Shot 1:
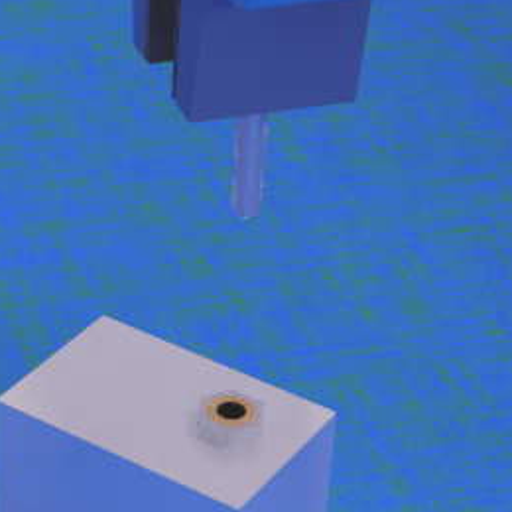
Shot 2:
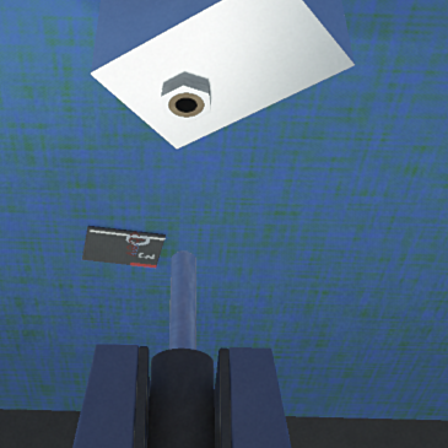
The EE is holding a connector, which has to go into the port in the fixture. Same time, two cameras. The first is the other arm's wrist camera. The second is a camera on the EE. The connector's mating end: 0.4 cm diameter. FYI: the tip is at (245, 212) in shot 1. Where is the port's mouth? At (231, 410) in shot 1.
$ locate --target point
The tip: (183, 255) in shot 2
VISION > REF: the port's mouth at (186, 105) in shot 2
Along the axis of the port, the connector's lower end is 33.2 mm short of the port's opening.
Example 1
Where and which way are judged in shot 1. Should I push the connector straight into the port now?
Yes. It's lined up and straight, so slide it straight in.

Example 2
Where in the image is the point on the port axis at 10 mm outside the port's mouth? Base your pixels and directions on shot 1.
(235, 353)

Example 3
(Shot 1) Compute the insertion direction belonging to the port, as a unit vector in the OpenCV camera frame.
[-0.03, 0.88, 0.48]

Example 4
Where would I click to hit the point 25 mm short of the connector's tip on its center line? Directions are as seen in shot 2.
(181, 411)

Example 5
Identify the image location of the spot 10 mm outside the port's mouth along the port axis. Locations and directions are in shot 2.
(185, 145)

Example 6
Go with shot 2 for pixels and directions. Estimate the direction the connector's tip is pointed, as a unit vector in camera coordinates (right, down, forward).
[0.02, -0.70, 0.71]

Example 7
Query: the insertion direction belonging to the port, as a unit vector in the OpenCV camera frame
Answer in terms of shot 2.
[0.01, -0.70, 0.71]

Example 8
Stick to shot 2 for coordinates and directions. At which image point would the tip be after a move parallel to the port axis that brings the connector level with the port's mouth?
(185, 105)

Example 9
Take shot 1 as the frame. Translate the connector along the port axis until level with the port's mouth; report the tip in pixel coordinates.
(231, 411)

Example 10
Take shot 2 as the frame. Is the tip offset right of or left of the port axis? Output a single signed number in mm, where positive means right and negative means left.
-0.1
